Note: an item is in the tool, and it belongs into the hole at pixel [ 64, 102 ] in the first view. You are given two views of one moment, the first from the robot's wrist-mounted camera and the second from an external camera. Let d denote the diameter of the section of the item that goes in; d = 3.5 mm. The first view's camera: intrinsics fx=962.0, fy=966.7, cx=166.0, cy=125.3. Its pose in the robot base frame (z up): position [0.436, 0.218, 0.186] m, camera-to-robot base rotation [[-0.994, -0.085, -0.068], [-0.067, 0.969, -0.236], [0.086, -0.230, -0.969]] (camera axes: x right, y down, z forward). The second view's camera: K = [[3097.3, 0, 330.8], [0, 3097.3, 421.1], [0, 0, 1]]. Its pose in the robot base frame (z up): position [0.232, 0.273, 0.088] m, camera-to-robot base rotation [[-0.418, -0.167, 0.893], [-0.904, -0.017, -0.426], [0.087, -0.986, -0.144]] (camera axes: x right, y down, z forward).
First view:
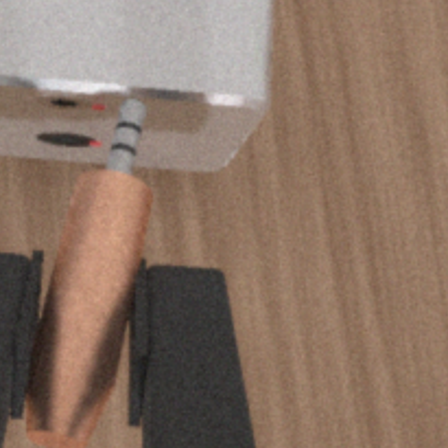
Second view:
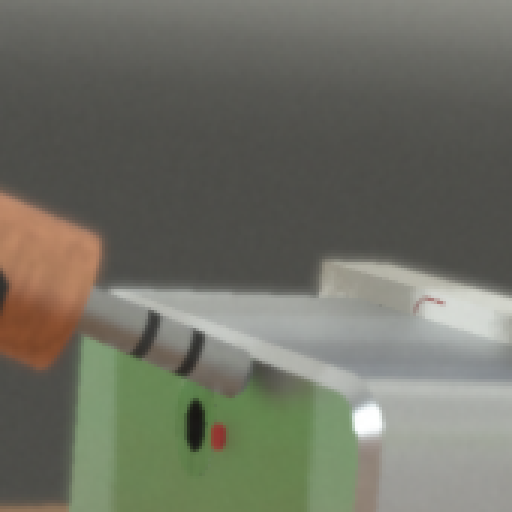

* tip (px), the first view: (134, 103)
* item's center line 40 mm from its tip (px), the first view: (68, 386)
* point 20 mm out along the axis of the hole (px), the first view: (51, 244)
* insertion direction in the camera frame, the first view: [0.07, -0.97, 0.24]
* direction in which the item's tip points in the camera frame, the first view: [0.17, -0.81, 0.55]
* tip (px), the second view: (245, 377)
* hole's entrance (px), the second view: (195, 425)
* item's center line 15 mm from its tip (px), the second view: (55, 296)
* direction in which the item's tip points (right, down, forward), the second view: [0.87, 0.37, 0.32]
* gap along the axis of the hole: 0.6 mm
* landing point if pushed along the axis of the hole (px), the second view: (253, 377)
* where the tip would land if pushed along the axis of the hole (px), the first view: (134, 99)
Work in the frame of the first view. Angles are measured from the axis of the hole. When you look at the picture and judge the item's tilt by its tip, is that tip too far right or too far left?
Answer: The tip is too far right.
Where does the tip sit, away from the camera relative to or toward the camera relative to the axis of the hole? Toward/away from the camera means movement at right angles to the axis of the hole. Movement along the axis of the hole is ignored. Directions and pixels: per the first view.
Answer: toward
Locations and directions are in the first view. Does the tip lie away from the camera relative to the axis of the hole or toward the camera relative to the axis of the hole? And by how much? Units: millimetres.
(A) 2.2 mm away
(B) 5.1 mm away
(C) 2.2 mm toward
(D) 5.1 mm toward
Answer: D
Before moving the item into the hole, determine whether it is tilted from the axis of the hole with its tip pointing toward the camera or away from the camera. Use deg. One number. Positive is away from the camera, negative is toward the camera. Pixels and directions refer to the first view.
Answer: 20
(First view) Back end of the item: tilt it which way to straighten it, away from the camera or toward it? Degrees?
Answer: Away from the camera, 20°
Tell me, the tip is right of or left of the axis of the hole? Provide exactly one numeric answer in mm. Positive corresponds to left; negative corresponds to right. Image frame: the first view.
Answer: -9.7
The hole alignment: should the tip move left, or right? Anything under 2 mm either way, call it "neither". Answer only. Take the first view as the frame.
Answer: left
